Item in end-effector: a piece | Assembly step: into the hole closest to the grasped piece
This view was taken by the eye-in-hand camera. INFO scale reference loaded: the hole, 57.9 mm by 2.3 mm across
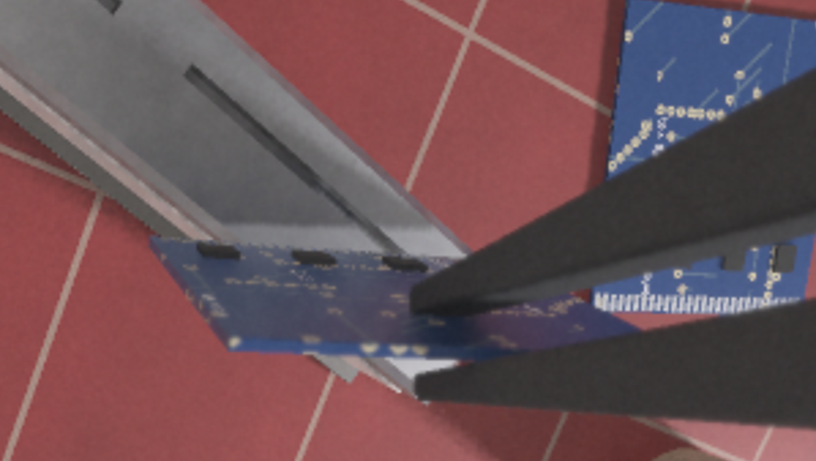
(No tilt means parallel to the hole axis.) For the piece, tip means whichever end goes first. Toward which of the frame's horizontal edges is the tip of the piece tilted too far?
Toward the top edge
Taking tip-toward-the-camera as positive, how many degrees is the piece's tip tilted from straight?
-2 degrees
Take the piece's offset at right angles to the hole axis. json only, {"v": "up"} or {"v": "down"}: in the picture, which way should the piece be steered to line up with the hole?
{"v": "up"}
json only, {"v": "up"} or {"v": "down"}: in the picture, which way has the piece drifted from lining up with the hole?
{"v": "down"}
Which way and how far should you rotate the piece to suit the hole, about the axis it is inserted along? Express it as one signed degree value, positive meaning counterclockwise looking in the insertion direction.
-34°
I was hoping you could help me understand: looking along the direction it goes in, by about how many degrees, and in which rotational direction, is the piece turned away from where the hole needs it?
34° counterclockwise
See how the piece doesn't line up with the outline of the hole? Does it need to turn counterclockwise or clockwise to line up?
clockwise
